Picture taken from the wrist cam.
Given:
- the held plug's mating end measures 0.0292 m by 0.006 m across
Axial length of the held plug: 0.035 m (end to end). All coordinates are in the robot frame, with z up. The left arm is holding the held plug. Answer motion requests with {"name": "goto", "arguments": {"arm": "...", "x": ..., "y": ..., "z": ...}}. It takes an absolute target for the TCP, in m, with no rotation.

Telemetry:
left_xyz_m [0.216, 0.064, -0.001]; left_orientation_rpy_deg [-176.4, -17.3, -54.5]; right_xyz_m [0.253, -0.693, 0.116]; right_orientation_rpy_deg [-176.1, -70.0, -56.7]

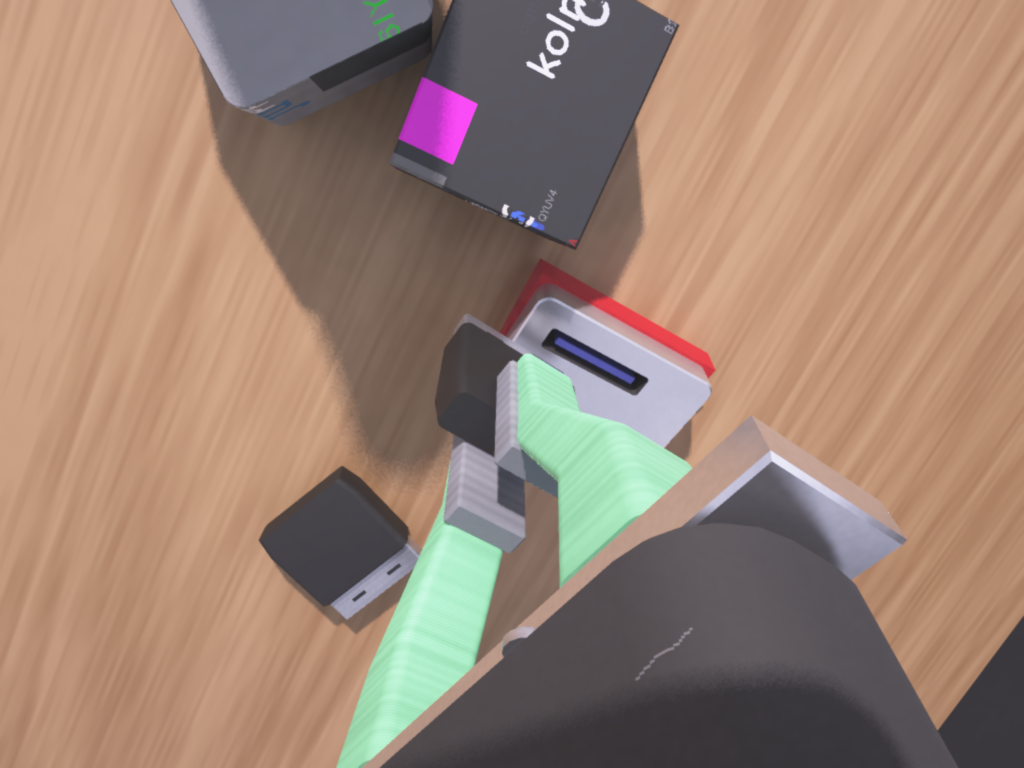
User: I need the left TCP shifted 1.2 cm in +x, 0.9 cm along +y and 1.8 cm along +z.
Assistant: {"name": "goto", "arguments": {"arm": "left", "x": 0.228, "y": 0.073, "z": 0.017}}
